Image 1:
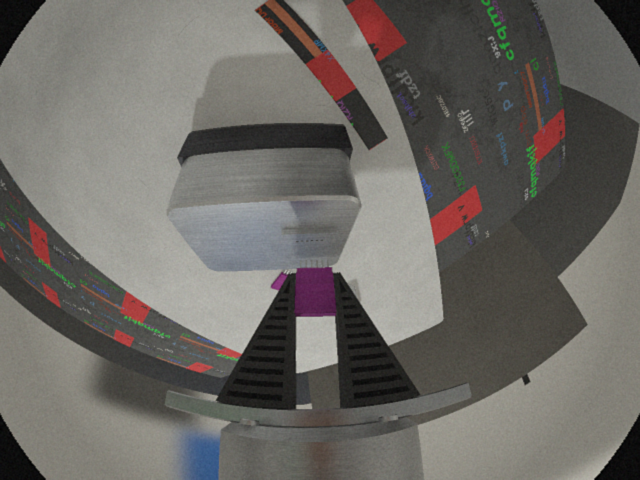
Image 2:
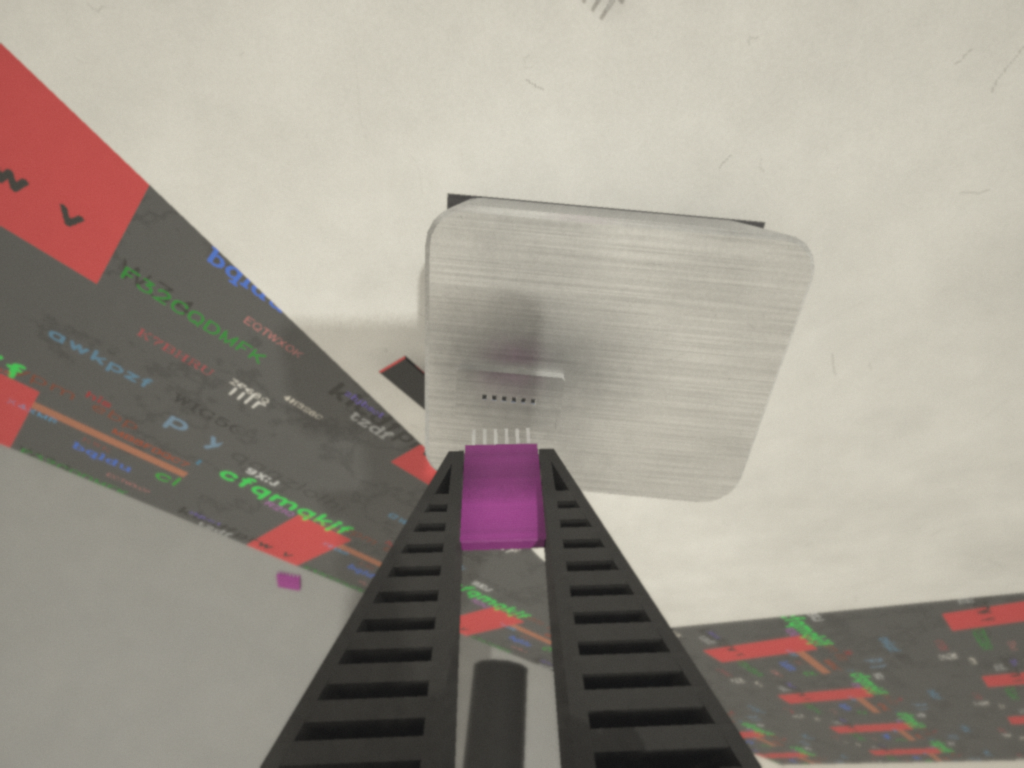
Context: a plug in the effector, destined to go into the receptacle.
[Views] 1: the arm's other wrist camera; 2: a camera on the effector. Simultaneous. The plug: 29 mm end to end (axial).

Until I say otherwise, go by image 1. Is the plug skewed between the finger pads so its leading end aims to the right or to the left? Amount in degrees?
0°

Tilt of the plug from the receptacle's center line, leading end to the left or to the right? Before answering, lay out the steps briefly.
Leading end at (314, 260)
20 mm back along its center line: (315, 296)
If it were straight, that would be at (318, 301)
The difference has a component of 3.0 px to the left
At about 2.33 px/mm, that's 3.0 / 2.33 = 1.3 mm
Its rear end leans asin(1.3 / 20) = 4° that way, so its leading end points to the right
Final answer: right

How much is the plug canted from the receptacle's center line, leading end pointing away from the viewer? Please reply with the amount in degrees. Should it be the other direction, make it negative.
18

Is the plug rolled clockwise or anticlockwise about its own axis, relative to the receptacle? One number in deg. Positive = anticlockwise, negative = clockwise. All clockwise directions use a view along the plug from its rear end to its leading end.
4
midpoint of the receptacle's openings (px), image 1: (309, 241)
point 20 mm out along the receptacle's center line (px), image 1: (313, 278)
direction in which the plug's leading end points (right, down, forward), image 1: [-0.03, -0.68, 0.73]
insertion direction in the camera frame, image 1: [-0.11, -0.87, 0.48]
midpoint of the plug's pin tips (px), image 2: (500, 429)
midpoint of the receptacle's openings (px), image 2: (508, 399)
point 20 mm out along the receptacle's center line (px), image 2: (504, 440)
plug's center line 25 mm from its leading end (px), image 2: (502, 525)
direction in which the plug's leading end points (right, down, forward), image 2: [-0.03, -0.68, 0.73]
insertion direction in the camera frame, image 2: [0.04, -0.42, 0.91]
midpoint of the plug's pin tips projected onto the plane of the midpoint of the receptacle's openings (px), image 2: (503, 406)
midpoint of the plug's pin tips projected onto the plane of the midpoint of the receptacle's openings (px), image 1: (311, 238)

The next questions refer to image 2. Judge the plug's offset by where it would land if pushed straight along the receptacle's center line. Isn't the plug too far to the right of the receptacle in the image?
No

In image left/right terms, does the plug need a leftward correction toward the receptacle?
No
